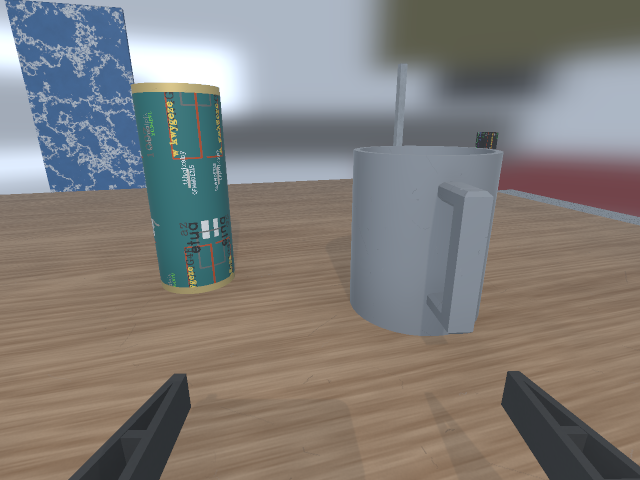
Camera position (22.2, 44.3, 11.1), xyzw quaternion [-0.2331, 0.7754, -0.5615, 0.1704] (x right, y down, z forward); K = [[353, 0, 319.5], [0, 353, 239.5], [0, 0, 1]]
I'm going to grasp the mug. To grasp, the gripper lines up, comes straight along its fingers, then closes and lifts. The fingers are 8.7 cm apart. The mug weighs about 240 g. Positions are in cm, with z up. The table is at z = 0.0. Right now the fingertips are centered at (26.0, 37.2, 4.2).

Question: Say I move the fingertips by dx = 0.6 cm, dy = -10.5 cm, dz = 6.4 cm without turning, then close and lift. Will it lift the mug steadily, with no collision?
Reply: No.

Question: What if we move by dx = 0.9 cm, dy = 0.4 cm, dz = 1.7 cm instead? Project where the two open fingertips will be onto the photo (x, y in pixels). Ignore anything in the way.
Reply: (146, 333) and (474, 331)

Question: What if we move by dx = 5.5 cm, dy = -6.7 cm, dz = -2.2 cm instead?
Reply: (235, 306) and (399, 305)
